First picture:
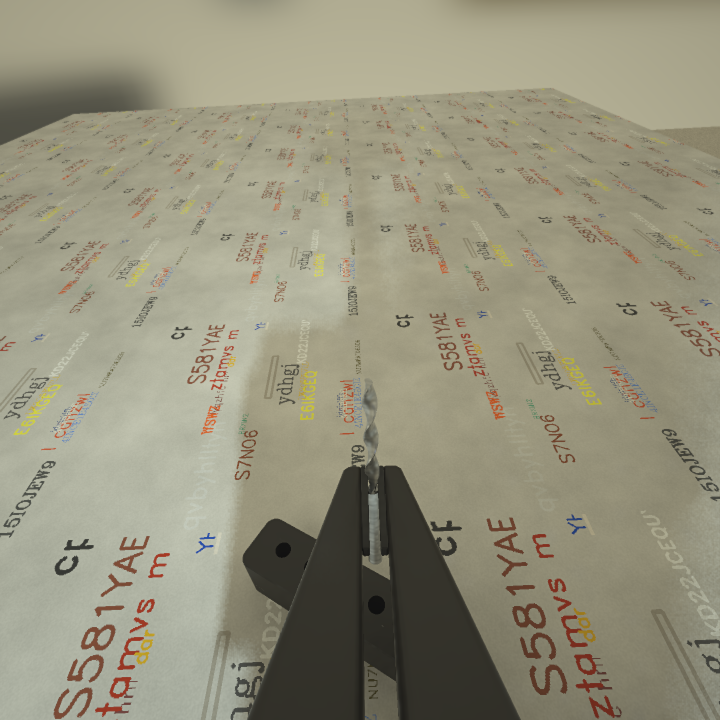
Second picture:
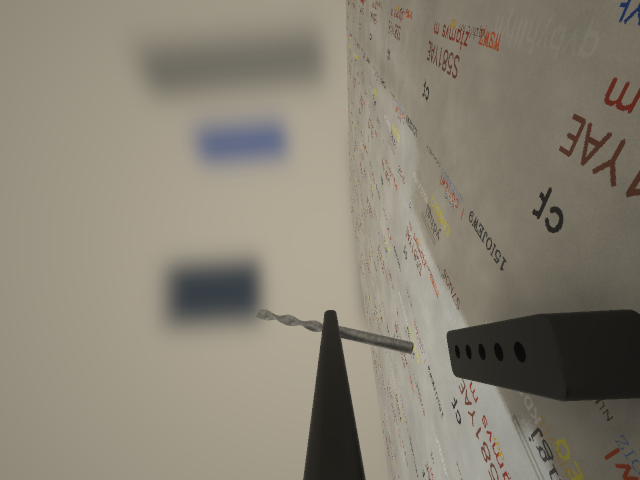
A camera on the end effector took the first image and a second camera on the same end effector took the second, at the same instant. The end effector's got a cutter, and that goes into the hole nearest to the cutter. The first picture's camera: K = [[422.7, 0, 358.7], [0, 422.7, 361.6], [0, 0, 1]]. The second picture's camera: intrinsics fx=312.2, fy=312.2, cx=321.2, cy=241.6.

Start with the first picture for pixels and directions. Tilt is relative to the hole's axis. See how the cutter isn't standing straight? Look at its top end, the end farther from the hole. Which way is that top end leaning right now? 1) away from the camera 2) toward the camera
1
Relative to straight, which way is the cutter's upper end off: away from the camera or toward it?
Its upper end is off away from the camera.
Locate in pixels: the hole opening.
[376, 604]
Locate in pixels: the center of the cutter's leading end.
[375, 559]
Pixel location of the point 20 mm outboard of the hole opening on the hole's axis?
[375, 580]
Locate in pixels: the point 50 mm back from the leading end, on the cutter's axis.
[369, 415]
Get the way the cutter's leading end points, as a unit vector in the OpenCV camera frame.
[0.04, 0.92, 0.39]
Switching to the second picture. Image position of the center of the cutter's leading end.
[412, 348]
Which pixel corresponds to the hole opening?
[498, 351]
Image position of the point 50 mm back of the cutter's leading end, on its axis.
[281, 318]
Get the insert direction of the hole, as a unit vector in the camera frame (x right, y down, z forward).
[1.00, -0.06, -0.04]
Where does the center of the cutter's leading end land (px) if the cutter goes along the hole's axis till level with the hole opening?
[495, 344]
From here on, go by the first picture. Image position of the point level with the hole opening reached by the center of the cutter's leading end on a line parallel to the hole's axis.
[376, 596]
